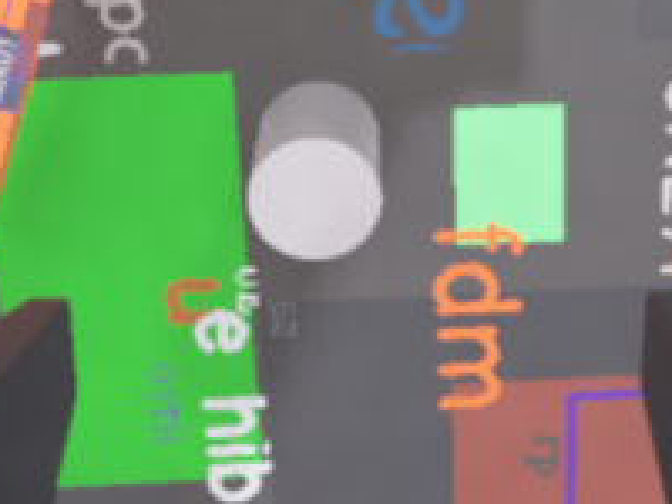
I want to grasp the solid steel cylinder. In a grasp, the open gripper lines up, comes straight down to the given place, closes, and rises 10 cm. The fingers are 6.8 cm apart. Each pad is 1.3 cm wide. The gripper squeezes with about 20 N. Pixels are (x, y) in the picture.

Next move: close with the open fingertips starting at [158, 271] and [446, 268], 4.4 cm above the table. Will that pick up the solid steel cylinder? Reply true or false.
false
